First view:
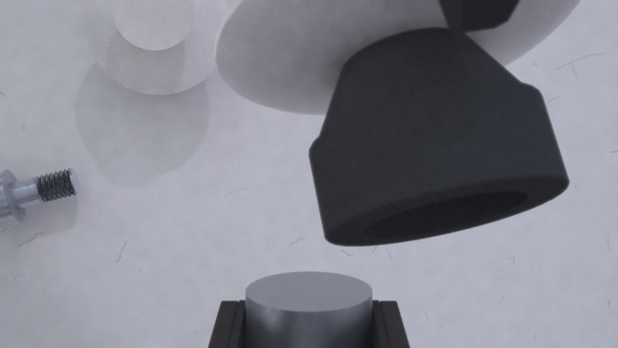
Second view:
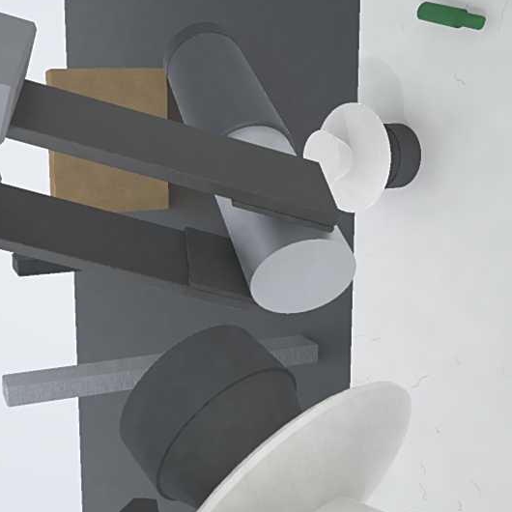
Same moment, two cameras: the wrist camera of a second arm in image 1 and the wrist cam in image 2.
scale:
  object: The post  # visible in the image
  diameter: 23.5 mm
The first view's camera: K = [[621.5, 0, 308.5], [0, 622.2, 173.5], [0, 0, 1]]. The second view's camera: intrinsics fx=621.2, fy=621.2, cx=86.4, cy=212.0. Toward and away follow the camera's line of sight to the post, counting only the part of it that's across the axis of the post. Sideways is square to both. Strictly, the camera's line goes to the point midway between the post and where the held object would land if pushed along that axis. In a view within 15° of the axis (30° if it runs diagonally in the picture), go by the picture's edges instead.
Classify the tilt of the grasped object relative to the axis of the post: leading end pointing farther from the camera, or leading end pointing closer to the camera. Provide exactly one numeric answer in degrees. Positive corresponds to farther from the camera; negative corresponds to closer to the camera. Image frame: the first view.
-23.0

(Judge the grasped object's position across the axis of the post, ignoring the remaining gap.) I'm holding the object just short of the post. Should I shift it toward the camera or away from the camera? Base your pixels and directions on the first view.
I should shift it away from the camera.

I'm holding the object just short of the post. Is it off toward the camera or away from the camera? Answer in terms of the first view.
It's off toward the camera.

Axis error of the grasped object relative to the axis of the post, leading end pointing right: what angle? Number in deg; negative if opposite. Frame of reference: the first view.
+12.7

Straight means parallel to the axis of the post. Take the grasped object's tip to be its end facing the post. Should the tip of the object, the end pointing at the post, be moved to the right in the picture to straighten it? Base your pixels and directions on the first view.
No

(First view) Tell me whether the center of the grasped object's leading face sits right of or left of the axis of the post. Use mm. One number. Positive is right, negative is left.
+21.6

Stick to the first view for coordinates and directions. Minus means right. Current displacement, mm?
-21.6 mm
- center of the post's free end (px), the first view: x=309, y=289
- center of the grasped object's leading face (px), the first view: x=444, y=216
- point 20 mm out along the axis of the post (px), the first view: x=309, y=182
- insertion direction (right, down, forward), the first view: [0.00, 0.99, 0.13]
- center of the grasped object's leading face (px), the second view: x=188, y=389
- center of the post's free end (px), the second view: x=303, y=278
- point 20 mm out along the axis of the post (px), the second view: x=336, y=350
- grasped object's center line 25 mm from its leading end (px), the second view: x=272, y=486
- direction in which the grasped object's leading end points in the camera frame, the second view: [-0.50, -0.50, 0.71]
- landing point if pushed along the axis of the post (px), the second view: x=173, y=321
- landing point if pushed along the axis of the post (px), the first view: x=440, y=340
